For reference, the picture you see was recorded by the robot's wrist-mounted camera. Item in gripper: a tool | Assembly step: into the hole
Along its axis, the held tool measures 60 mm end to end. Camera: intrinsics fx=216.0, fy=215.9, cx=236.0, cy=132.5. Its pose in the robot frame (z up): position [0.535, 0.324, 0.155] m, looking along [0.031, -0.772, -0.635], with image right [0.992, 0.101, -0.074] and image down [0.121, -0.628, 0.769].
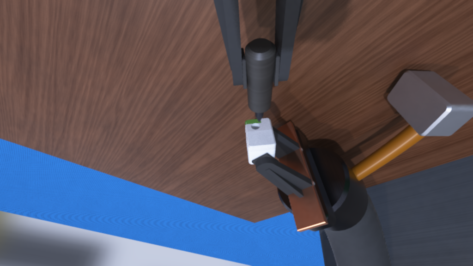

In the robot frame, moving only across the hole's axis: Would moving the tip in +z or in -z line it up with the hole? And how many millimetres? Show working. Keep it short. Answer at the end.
Move right ≈ -2.6 mm, along [0.98, 0.18, -0.02]
Move away from the camera ≈ 3.1 mm, along [-0.01, -0.05, -1.00]
z: -2.6 × -0.02 + 3.1 × -1.0 = -3.0 mm
Answer: -z, 3.0 mm

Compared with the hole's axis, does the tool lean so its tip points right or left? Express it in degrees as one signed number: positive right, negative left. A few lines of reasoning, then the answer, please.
Tip at (259, 121)
50 mm back along its center line: (260, 63)
If it were straight, that would be at (259, 48)
The difference has a component of 0.5 px right
At about 2.12 px/mm, that's 0.5 / 2.12 = 0.2 mm
Its back end leans asin(0.2 / 50) = 0° that way
Answer: 0

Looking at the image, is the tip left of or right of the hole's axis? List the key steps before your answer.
Tip at (259, 121), hole at (255, 126)
Gap along the axis ≈ 7.7 mm
Pushed straight in, it lands at (259, 129)
Its miss has a component of 3.7 px right
Scale that way ≈ 1.45 px/mm
Offset = 3.7 / 1.45 = 2.6 mm
Answer: right

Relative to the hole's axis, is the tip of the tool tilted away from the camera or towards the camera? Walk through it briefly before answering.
Tip at (259, 121)
50 mm back along its center line: (260, 63)
If it were straight, that would be at (259, 48)
The difference has a component of 12.2 px towards the camera
At about 1.05 px/mm, that's 12.2 / 1.05 = 11.6 mm
Its back end leans asin(11.6 / 50) = 13° that way, so its tip points away from the camera
Answer: away

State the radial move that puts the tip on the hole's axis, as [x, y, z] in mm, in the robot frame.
[-2.6, -0.6, -3.0]

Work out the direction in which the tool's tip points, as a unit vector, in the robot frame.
[0.17, -0.97, -0.19]

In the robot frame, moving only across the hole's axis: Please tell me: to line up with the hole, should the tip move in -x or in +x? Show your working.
Move right ≈ -2.6 mm, along [0.98, 0.18, -0.02]
Move away from the camera ≈ 3.1 mm, along [-0.01, -0.05, -1.00]
x: -2.6 × 0.98 + 3.1 × -0.01 = -2.6 mm
Answer: -x

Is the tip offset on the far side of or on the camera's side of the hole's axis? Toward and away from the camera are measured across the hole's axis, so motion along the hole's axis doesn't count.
camera's side
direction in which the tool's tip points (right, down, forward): [0.08, 0.48, 0.87]
